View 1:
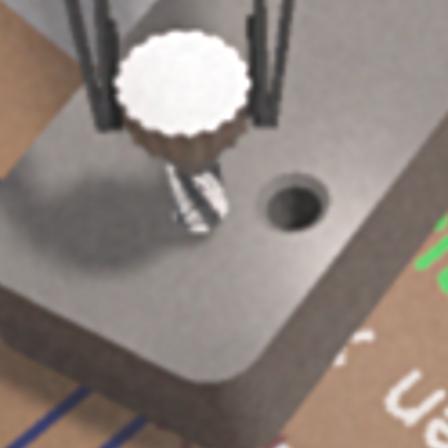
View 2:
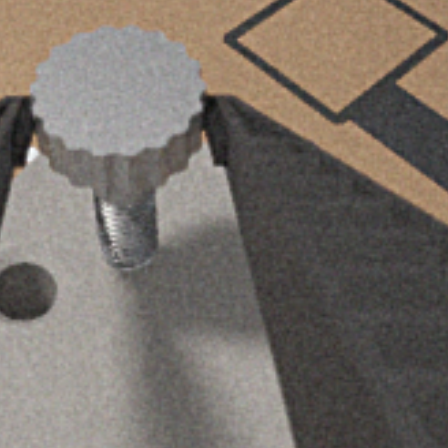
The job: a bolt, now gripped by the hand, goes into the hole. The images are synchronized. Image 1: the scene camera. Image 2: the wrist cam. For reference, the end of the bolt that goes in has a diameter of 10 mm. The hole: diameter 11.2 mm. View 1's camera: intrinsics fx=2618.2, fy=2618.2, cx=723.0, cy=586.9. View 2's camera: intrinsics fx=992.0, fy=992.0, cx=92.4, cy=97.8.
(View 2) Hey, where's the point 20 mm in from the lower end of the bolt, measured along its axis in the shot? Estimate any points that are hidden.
(123, 174)
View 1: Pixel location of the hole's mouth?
(292, 203)
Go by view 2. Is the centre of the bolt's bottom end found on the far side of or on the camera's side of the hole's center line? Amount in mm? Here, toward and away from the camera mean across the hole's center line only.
5.2 mm to the far side
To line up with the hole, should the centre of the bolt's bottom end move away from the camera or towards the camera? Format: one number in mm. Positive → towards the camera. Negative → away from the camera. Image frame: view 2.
5.2
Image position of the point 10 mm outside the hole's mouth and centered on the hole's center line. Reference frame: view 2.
(23, 252)
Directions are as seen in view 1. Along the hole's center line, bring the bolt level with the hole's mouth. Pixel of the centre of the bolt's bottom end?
(205, 228)
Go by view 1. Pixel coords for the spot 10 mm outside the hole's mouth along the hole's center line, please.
(284, 172)
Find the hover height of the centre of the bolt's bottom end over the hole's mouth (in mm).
5.2
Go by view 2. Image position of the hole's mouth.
(23, 285)
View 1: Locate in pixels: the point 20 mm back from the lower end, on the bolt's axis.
(192, 150)
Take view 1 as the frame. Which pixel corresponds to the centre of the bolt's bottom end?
(200, 213)
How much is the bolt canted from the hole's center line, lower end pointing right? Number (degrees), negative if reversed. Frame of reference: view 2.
6
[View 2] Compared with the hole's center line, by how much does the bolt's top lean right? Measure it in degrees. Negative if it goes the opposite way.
-6
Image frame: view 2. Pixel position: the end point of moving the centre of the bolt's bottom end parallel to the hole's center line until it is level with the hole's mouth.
(126, 263)
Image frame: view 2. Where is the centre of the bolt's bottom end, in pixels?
(128, 246)
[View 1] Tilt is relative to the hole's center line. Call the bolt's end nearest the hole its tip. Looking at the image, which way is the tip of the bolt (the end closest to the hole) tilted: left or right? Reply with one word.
left
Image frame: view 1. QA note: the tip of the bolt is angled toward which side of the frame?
Left
